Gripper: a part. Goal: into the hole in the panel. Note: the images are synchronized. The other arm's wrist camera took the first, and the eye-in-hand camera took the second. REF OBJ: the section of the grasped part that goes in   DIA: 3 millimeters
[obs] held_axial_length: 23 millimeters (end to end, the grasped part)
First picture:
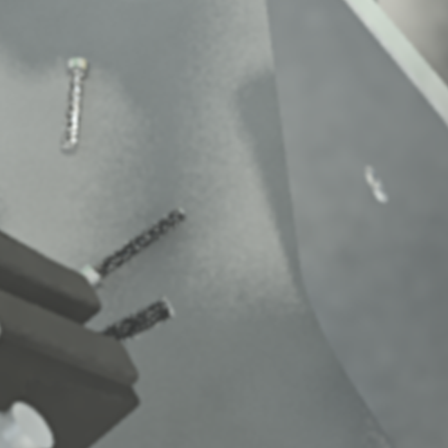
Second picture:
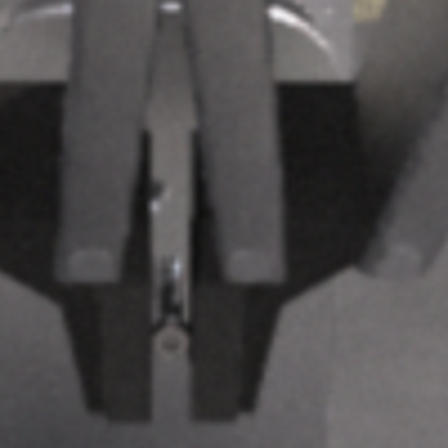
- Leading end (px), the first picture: (169, 306)
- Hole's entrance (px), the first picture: (375, 184)
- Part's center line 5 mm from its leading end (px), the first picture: (129, 327)
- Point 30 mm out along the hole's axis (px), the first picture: (154, 298)
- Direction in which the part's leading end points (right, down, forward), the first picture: [0.86, -0.41, 0.29]
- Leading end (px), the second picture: (171, 263)
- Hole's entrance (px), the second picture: (151, 193)
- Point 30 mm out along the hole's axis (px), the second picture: (149, 276)
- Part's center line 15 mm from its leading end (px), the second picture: (171, 314)
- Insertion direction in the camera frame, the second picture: [0.00, -0.56, 0.83]
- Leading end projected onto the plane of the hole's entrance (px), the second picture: (171, 183)
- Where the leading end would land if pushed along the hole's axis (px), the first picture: (388, 193)
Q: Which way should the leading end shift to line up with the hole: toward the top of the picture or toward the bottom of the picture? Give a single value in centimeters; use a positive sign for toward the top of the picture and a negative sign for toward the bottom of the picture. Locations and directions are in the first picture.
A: 0.17
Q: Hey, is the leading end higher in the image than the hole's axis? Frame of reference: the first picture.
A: No
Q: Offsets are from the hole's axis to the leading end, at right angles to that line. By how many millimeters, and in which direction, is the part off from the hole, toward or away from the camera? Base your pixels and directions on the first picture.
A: 2.8 mm toward the camera
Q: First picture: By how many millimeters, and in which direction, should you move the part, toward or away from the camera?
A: 2.8 mm away from the camera
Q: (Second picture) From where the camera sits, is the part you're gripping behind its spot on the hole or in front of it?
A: In front
